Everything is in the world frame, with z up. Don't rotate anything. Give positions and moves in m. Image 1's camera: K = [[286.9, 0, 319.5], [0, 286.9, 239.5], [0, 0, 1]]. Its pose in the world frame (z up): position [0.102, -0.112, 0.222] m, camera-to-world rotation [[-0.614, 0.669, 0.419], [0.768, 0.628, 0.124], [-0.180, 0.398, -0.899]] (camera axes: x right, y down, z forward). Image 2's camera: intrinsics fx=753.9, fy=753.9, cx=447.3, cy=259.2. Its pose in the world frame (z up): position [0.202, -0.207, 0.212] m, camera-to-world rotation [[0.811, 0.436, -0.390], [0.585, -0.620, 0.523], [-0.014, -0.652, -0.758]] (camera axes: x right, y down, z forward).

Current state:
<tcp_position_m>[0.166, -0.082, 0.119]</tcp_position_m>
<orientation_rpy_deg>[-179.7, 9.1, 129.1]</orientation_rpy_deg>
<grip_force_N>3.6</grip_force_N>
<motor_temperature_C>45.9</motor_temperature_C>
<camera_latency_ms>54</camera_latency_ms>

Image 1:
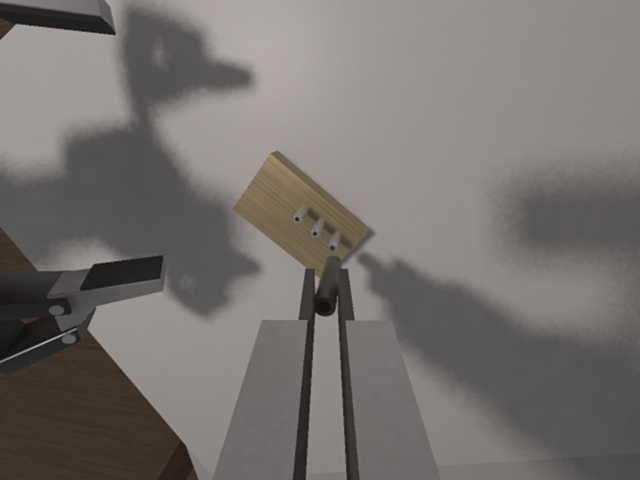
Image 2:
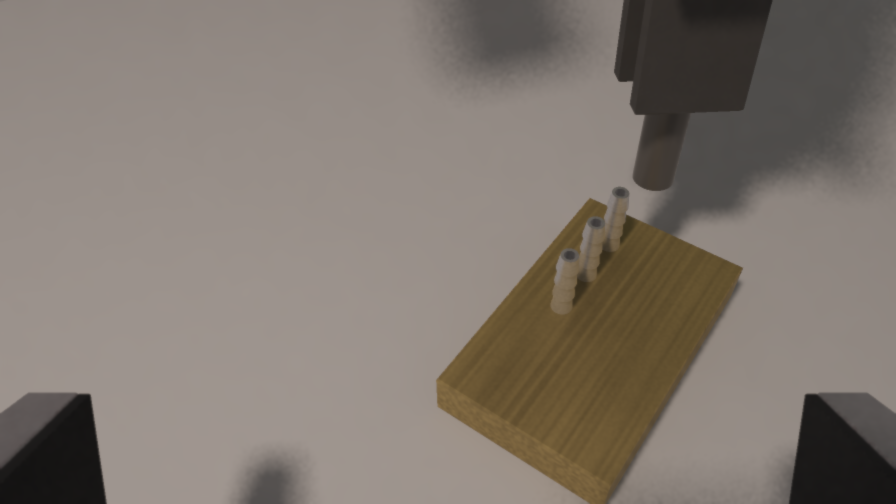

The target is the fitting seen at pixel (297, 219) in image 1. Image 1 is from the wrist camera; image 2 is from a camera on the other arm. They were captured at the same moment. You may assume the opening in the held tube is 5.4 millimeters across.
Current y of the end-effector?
-0.082
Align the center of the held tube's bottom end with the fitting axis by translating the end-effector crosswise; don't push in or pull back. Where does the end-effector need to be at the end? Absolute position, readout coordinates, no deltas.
[0.161, -0.110, 0.119]
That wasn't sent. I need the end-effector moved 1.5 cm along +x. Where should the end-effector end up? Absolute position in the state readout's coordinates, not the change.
[0.181, -0.082, 0.119]
